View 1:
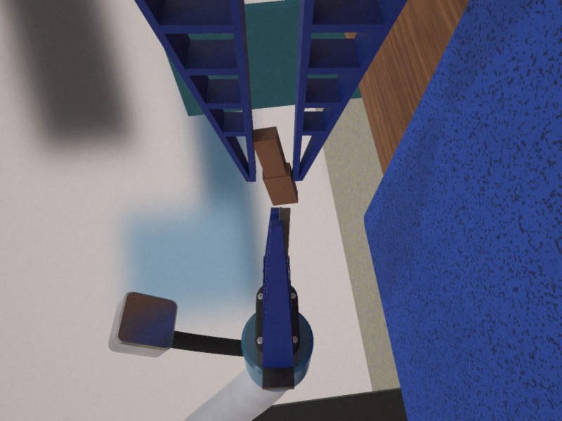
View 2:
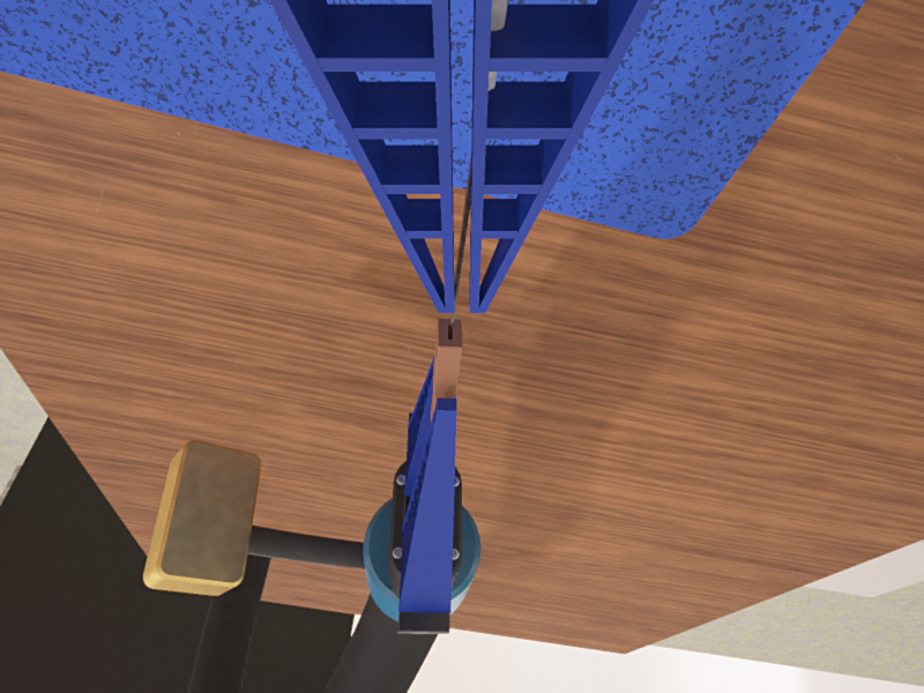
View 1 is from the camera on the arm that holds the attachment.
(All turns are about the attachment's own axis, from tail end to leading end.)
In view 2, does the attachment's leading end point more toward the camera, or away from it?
Toward
